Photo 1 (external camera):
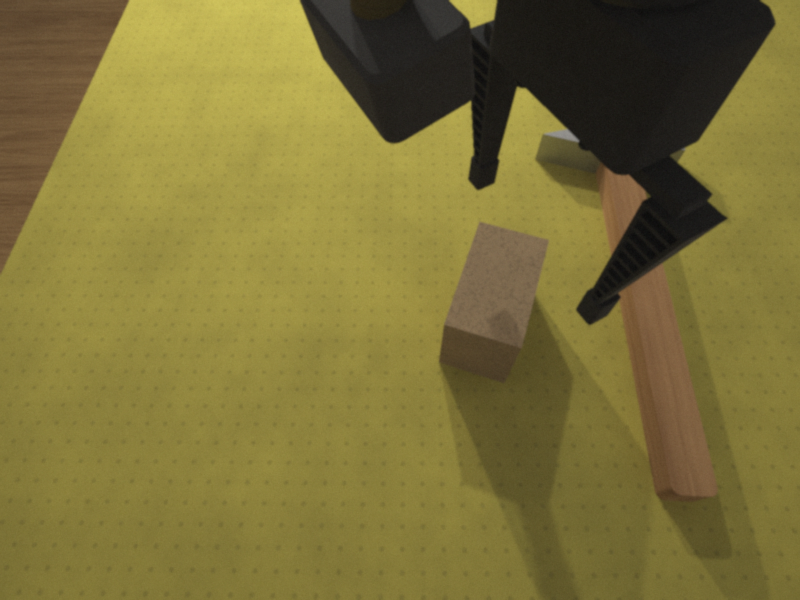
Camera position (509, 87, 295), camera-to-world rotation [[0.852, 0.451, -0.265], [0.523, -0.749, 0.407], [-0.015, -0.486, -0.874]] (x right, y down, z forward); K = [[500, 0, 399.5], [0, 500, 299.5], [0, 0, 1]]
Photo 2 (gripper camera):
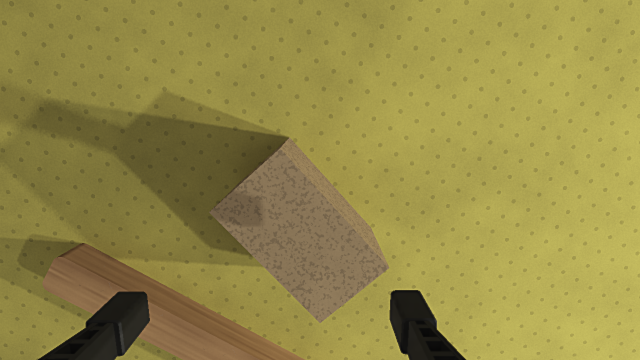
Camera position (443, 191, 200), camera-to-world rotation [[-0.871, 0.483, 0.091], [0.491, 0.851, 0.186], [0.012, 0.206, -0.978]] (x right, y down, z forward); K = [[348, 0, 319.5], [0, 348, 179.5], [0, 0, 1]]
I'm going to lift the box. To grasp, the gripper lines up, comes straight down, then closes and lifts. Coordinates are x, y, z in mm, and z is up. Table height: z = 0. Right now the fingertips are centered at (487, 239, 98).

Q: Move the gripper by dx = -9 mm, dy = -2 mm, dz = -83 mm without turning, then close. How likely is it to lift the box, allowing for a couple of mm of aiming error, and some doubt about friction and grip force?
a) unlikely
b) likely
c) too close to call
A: b

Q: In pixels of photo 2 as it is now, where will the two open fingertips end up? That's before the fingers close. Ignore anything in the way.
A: (230, 212) and (370, 212)
